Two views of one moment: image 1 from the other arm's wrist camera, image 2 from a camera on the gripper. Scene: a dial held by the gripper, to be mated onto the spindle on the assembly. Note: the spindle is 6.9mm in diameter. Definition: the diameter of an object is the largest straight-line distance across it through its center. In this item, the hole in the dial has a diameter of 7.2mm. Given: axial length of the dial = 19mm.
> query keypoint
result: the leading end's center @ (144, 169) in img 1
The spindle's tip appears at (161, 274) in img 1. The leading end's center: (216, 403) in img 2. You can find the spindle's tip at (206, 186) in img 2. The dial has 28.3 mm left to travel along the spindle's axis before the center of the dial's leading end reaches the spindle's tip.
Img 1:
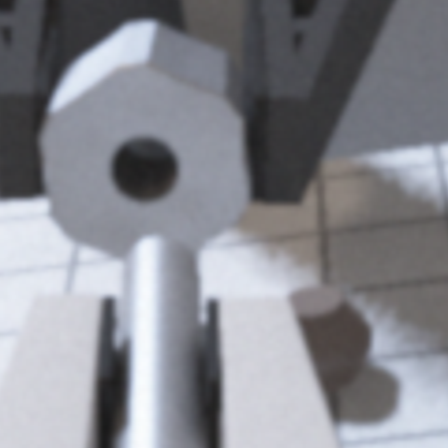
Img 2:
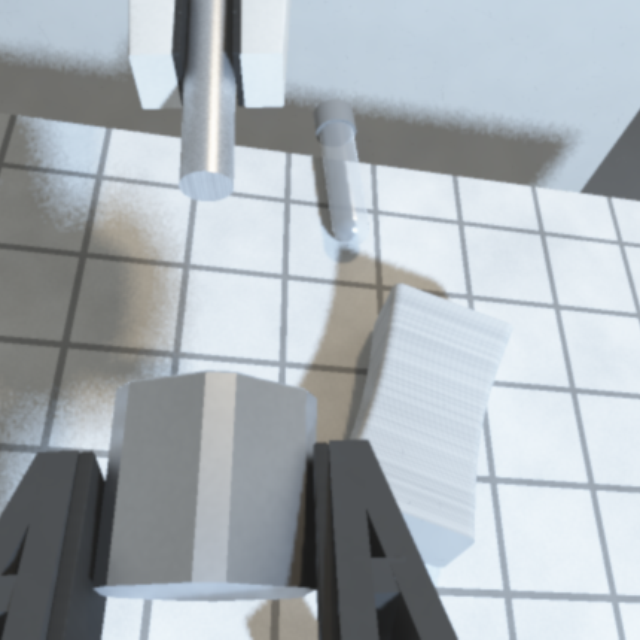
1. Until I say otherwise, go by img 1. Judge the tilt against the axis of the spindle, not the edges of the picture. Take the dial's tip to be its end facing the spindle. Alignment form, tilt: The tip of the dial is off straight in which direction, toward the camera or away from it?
The tip is off straight by 2° toward the camera.
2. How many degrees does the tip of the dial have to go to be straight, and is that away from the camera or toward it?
2°, away from the camera
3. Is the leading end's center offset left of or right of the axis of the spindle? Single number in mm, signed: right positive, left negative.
-2
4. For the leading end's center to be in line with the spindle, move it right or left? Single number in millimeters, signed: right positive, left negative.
2
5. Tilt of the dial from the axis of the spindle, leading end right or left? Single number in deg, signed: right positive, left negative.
-2
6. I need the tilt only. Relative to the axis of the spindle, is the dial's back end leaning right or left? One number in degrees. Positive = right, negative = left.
2
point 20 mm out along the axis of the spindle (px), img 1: (162, 198)
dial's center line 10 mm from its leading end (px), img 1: (149, 142)
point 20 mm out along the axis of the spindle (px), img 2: (202, 333)
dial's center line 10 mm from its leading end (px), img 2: (211, 497)
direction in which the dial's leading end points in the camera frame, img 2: [-0.01, -0.89, 0.45]
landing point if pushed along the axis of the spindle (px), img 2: (221, 185)
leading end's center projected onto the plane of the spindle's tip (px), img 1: (139, 272)
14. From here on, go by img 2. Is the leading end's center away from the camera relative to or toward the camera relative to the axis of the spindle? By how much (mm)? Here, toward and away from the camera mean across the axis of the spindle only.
0 mm
